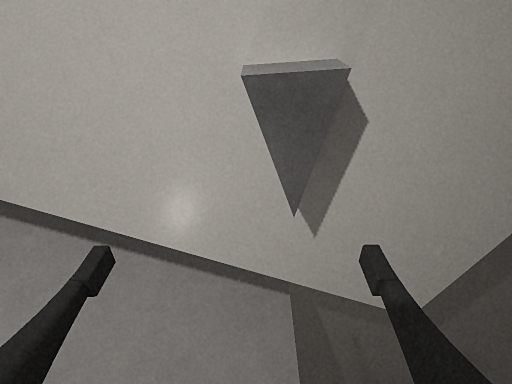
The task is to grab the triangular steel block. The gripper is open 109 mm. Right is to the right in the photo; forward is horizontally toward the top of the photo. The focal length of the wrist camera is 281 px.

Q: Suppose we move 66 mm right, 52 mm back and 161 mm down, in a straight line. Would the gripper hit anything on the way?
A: Yes

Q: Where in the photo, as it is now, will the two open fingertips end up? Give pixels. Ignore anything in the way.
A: (259, 175) and (366, 174)
